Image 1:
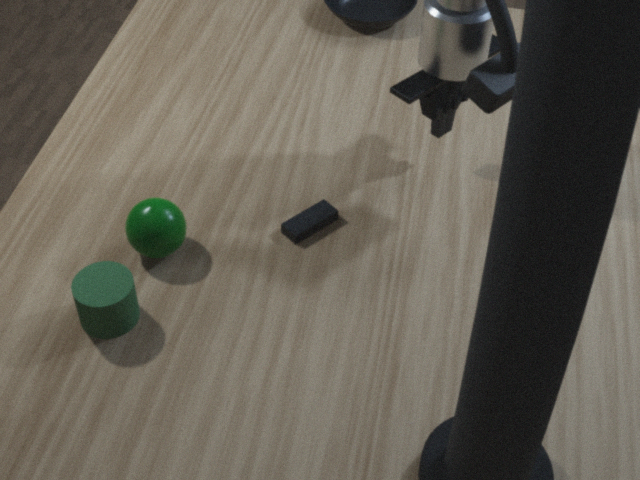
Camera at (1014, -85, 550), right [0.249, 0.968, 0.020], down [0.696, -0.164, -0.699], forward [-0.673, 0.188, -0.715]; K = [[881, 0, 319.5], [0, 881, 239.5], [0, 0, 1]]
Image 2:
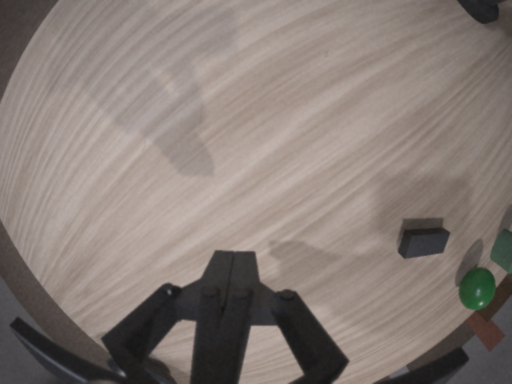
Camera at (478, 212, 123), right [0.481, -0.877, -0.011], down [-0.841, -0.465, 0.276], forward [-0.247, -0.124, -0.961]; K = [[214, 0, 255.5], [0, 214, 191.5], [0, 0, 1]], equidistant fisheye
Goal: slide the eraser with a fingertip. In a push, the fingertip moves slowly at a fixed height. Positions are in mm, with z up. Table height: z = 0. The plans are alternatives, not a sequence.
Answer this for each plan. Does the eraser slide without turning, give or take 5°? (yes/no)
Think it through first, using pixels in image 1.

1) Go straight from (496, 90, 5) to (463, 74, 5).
Center of mass: (309, 221)
Path: (354, 230) to (326, 207)
Looking along the push, its line passes 23 mm right of the center of mass.
Pushing on the right turns it counterclockwise.
Answer: no

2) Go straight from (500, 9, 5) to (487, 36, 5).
Center of mass: (309, 221)
Path: (264, 248) to (290, 232)
The line of the push goes through the center of mass.
That leaves almost no lever to turn it.
Answer: yes

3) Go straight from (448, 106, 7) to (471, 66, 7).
Center of mass: (309, 221)
Path: (355, 189) to (320, 213)
The line of the push goes through the center of mass.
That leaves almost no lever to turn it.
Answer: yes

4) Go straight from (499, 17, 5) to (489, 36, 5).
Center of mass: (309, 221)
Path: (272, 245) to (292, 234)
Looking along the push, its line passes 2 mm right of the center of mass.
That leaves almost no lever to turn it.
Answer: yes

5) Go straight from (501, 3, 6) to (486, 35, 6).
Center of mass: (309, 221)
Path: (257, 250) to (290, 232)
The line of the push goes through the center of mass.
That leaves almost no lever to turn it.
Answer: yes

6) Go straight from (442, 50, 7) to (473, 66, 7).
Center of mass: (309, 221)
Path: (295, 194) to (320, 214)
Looking along the push, its line passes 12 mm left of the center of mass.
Pushing on the left turns it clockwise.
Answer: no

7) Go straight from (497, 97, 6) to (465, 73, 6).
Center of mass: (309, 221)
Path: (362, 229) to (326, 209)
Looking along the push, its line passes 22 mm right of the center of mass.
Pushing on the right turns it counterclockwise.
Answer: no

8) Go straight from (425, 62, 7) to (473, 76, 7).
Center of mass: (309, 221)
Path: (303, 180) to (331, 213)
Looking along the push, its line passes 21 mm left of the center of mass.
Pushing on the left turns it clockwise.
Answer: no
